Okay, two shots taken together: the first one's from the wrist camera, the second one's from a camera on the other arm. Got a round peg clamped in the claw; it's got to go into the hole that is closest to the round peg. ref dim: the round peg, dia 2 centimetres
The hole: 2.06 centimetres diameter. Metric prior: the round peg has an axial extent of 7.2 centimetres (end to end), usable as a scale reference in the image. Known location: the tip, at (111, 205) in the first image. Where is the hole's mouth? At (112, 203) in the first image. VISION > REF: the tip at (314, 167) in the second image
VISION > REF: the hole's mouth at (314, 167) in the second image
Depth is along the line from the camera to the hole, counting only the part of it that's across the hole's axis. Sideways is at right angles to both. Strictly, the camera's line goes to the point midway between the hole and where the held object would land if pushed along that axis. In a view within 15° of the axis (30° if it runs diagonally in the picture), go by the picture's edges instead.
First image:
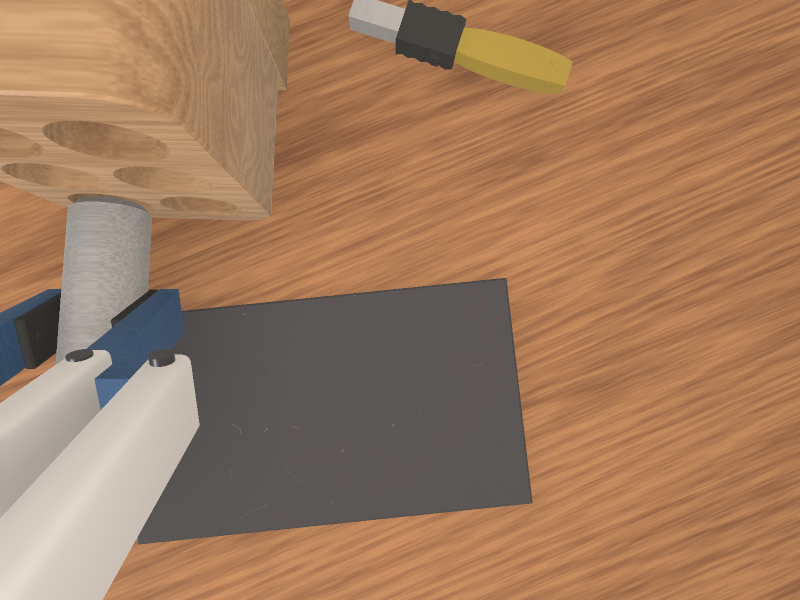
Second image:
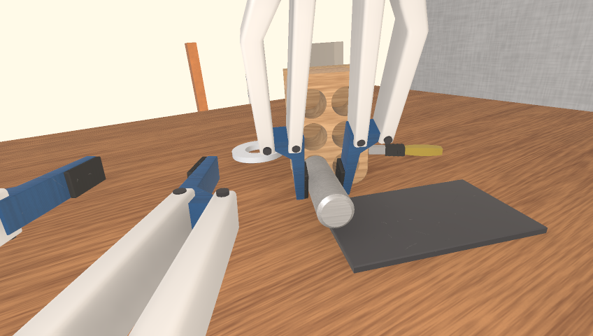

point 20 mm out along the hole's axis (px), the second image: (318, 178)
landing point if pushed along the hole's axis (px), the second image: (314, 167)
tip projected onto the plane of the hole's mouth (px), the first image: (112, 203)
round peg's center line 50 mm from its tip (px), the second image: (327, 195)
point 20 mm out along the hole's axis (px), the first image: (107, 278)

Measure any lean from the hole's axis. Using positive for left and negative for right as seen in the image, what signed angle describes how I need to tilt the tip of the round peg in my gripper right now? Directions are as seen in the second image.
-3°

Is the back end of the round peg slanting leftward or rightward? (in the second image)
It slants rightward.

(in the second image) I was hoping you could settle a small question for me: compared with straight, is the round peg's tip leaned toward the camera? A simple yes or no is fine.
No
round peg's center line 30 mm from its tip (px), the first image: (104, 318)
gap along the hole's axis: 0.7 mm
